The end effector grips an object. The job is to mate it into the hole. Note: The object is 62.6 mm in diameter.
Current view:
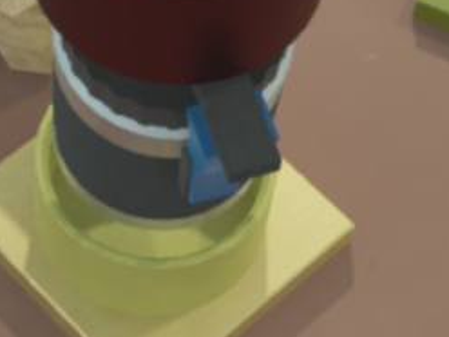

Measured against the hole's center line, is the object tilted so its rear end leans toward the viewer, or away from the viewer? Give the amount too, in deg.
8° toward
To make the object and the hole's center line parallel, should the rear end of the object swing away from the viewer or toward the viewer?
Away
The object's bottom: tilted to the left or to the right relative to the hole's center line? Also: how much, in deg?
1° left
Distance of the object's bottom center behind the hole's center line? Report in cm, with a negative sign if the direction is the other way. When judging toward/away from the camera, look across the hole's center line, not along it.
0.02
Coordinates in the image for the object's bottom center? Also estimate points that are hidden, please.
[158, 132]
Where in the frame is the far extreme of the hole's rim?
[165, 66]
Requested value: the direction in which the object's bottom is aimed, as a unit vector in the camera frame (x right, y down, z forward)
[-0.03, 0.37, 0.93]
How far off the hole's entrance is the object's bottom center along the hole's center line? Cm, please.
1.48 cm
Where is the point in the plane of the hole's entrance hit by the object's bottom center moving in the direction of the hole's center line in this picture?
[156, 156]
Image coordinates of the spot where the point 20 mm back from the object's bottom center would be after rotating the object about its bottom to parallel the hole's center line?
[162, 97]
